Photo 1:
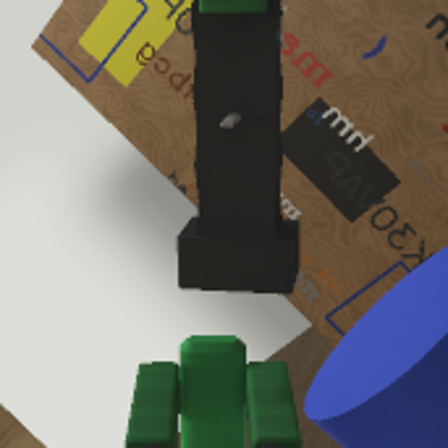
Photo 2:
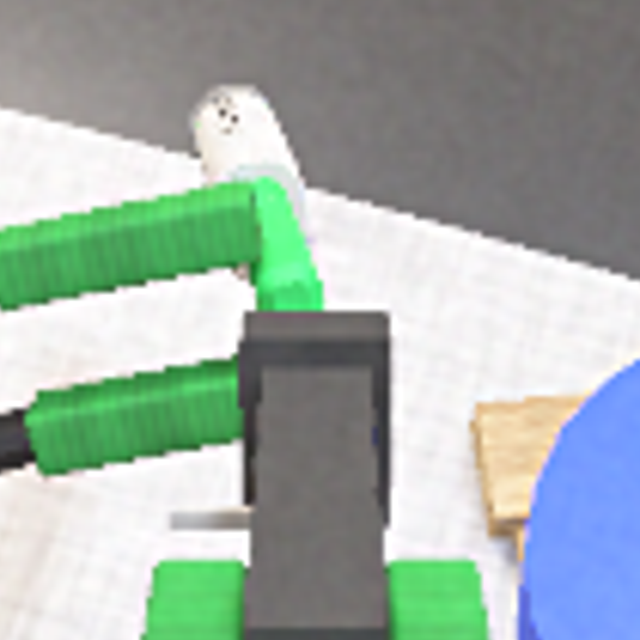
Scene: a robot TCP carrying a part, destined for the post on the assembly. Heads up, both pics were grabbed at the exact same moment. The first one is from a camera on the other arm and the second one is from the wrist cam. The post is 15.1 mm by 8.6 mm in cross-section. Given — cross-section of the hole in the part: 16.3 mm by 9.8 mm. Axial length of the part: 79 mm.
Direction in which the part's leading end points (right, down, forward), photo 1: [0.03, 0.91, 0.41]
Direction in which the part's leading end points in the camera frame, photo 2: [0.05, -0.41, 0.91]
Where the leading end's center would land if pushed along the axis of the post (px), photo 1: [240, 338]
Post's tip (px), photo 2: [297, 323]
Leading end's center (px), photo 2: [315, 403]
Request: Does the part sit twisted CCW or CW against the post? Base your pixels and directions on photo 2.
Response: It sits twisted 10.5° CW.
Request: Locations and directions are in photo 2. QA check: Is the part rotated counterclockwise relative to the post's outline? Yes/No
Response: No
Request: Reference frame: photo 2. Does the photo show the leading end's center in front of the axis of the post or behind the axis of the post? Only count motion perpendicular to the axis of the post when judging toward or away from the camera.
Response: Behind
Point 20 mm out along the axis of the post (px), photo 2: [312, 370]
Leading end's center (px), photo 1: [240, 278]
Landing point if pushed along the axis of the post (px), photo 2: [305, 369]
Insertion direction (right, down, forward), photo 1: [0.02, 0.95, 0.32]
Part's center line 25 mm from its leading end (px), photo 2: [316, 478]
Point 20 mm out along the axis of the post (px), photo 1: [211, 251]
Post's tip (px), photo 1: [212, 338]
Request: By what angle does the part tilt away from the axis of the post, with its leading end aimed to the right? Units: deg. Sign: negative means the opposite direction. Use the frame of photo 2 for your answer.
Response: 5.7
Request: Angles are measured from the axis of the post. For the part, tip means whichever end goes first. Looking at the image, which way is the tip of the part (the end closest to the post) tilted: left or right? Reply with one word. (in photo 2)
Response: right
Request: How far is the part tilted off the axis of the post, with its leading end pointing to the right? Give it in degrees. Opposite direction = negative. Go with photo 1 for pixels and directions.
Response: 0.2
